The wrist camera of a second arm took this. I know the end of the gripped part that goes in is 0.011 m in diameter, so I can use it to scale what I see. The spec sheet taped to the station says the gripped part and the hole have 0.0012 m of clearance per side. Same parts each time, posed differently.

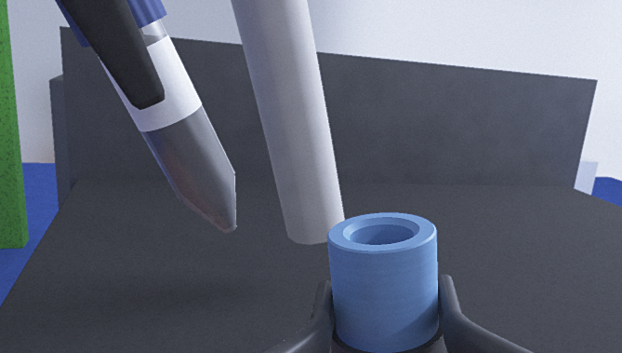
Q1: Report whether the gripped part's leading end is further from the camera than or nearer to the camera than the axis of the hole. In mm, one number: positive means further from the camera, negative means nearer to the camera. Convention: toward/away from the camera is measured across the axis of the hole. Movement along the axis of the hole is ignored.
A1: -4.9
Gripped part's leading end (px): (229, 228)
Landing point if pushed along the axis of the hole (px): (234, 255)
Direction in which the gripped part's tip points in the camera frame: [0.30, 0.81, 0.51]

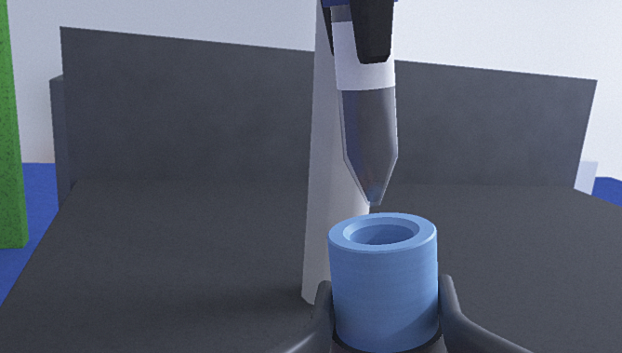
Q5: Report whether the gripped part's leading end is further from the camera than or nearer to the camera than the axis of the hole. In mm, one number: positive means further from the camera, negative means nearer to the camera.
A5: 1.0
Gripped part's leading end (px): (373, 204)
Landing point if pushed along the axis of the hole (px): (375, 228)
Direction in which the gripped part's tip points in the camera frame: [0.07, 0.94, 0.34]

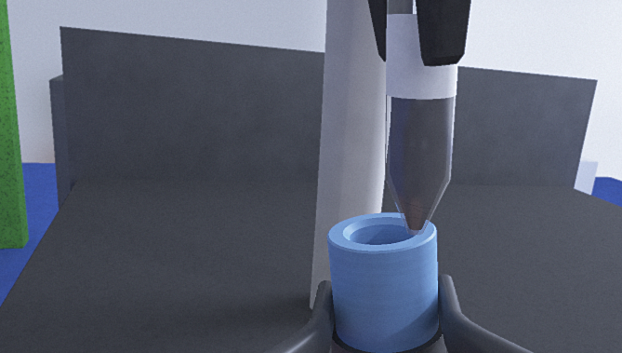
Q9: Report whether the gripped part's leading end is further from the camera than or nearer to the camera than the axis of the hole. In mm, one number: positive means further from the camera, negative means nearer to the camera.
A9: -16.8
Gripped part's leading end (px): (415, 232)
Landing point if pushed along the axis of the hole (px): (416, 262)
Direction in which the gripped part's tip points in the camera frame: [0.00, 0.93, 0.36]

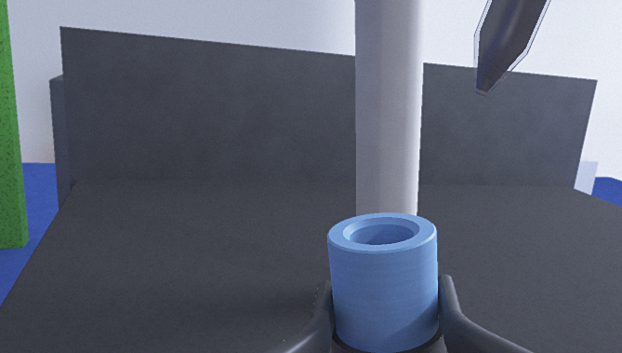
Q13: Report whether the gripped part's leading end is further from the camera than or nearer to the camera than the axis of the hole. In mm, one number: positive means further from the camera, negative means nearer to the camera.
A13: 6.9
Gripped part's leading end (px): (480, 93)
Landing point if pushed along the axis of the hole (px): (479, 216)
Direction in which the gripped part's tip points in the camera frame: [-0.32, 0.87, 0.36]

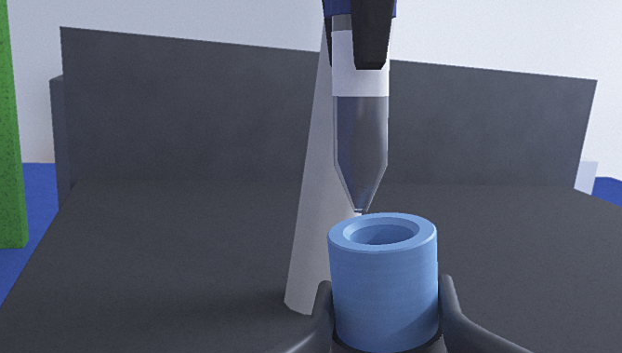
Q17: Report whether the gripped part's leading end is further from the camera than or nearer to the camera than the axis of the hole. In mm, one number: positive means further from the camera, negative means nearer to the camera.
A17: 2.2
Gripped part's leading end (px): (360, 211)
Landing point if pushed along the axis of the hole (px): (361, 227)
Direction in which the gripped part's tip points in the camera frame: [0.00, 0.97, 0.26]

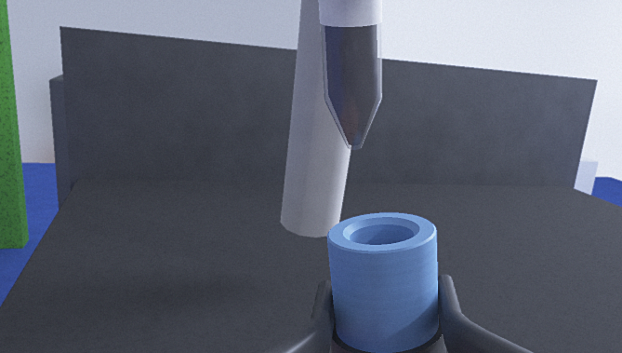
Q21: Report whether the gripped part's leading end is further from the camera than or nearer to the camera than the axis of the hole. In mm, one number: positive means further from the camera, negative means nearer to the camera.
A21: 1.3
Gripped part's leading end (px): (354, 147)
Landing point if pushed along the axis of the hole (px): (360, 229)
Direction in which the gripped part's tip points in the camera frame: [0.02, 0.88, 0.48]
